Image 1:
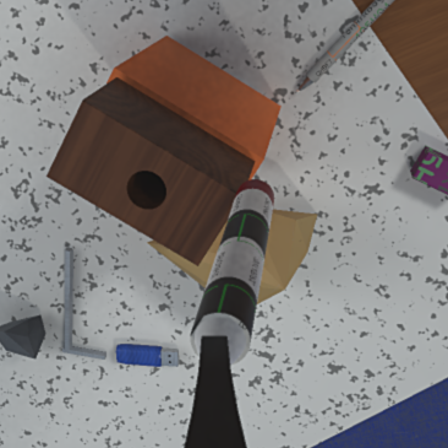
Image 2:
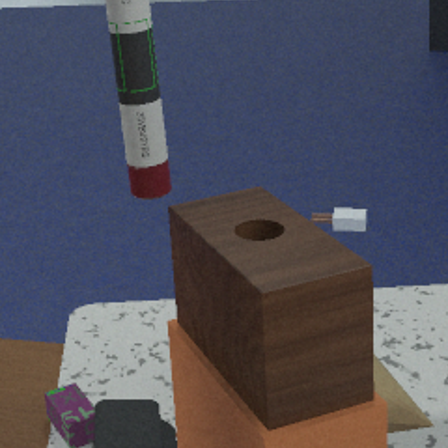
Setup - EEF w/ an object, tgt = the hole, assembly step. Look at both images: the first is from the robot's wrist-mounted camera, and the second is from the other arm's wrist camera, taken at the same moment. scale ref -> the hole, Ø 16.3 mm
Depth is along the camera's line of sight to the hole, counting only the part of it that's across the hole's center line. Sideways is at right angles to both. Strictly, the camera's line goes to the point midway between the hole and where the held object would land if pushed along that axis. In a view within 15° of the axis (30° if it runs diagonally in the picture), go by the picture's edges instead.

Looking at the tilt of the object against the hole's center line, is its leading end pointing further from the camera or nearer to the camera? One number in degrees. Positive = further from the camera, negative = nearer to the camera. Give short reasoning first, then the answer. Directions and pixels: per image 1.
If it were straight, the object would be seen about 21° from end-on
It's seen about 19° from end-on
Its back end leans 21 - 19 = 2° nearer to the camera, so its leading end points further from the camera
Final answer: +2

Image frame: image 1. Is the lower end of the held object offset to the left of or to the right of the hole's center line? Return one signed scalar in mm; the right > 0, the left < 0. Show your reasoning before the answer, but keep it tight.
Leading end at (255, 196), hole at (146, 190)
Gap along the axis ≈ 4.8 mm
Pushed straight in, it lands at (256, 192)
Its miss has a component of 98.8 px to the right
Scale that way ≈ 2.55 px/mm
Offset = 98.8 / 2.55 = 38.7 mm
Final answer: +38.7

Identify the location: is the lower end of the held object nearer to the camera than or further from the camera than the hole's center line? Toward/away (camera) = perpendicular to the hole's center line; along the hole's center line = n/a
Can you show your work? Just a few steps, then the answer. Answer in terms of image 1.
Image 1: leading end at (255, 196), hole at (146, 190)
Image 2: leading end at (151, 192), hole at (259, 229)
Let g be the gap along the axis, d the offset away from image 1's camera, and s the offset to the right in image 1
s ≈ 38.7 mm
In image 1 it looks -22.7 mm out along the axis: 0.41 g + 0.9 d - 0.15 s = -22.7
In image 2 it looks 14.3 mm out along the axis: 0.91 g + 0.21 d + 0.37 s = 14.3
Solving: g = 4.8 mm, d = -21.0 mm
Final answer: nearer
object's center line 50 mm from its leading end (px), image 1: (243, 246)
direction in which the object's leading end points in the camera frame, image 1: [0.13, -0.39, 0.91]
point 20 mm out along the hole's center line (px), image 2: (256, 173)
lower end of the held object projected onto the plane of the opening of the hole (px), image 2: (152, 204)
